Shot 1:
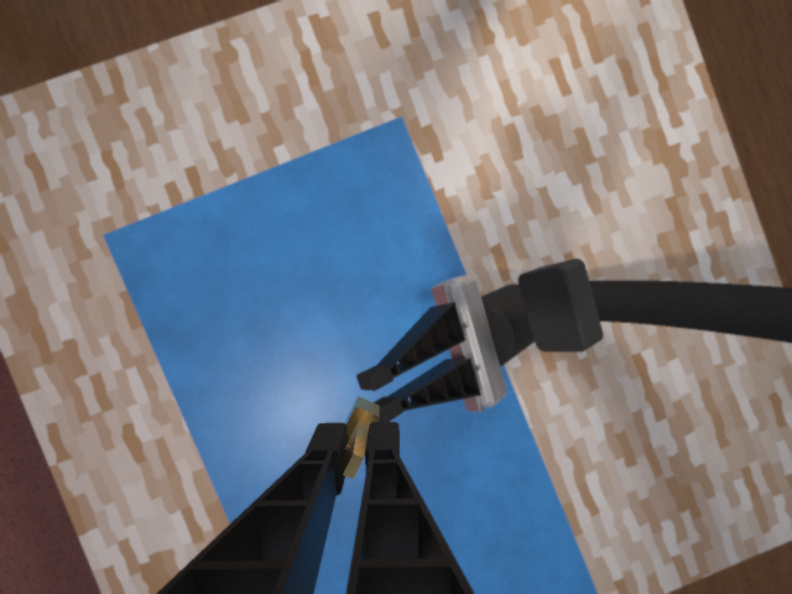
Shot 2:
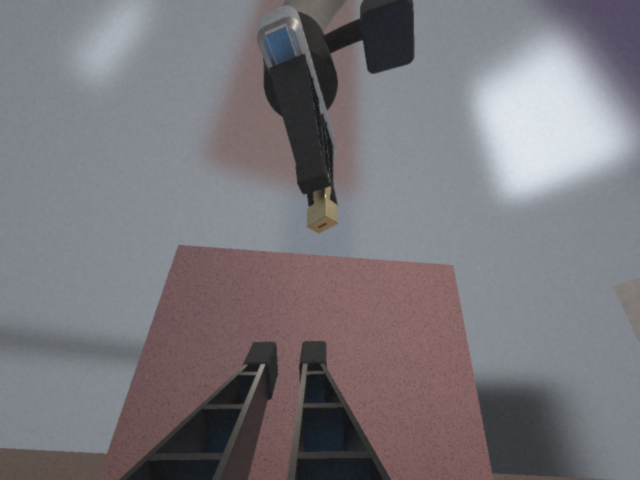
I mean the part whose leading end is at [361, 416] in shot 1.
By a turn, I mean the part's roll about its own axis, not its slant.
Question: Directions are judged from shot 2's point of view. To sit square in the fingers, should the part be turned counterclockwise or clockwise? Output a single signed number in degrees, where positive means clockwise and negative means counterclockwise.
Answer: 27
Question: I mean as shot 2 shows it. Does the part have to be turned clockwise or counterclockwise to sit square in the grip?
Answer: clockwise
